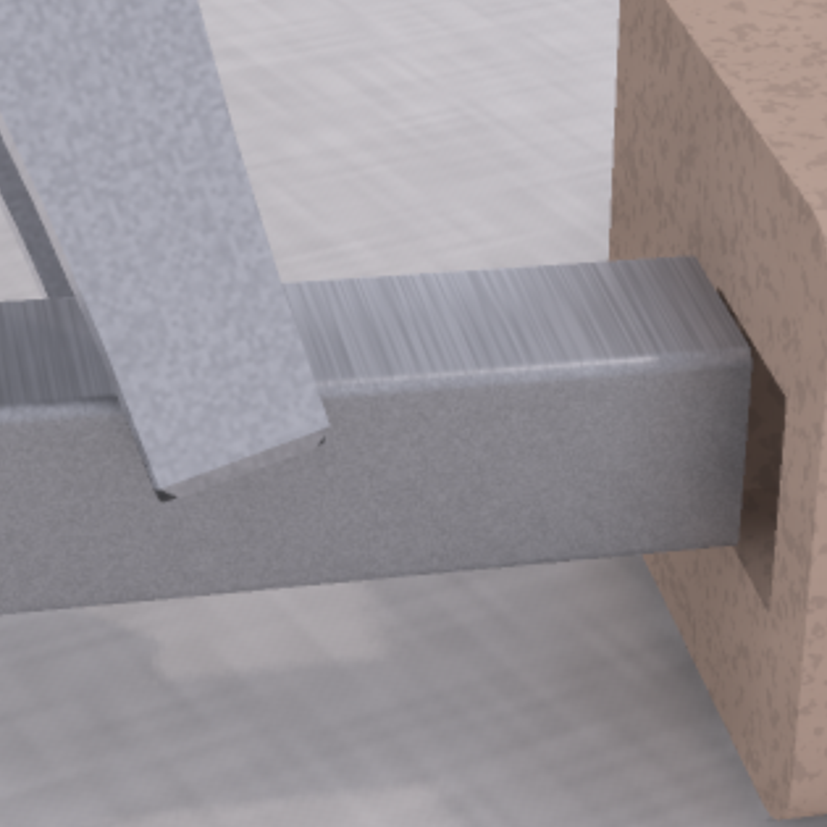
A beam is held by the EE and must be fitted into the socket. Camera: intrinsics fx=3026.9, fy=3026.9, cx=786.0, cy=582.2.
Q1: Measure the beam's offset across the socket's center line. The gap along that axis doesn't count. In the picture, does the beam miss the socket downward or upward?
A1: It misses upward in the picture.
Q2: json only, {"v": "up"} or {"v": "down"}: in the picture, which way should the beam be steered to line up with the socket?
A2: {"v": "down"}
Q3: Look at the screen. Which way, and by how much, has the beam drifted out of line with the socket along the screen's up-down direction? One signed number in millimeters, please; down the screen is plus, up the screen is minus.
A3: -4.6 mm
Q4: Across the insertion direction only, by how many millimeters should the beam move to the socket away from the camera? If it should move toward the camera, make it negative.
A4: -7.6 mm
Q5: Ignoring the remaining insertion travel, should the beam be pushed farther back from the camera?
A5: No.
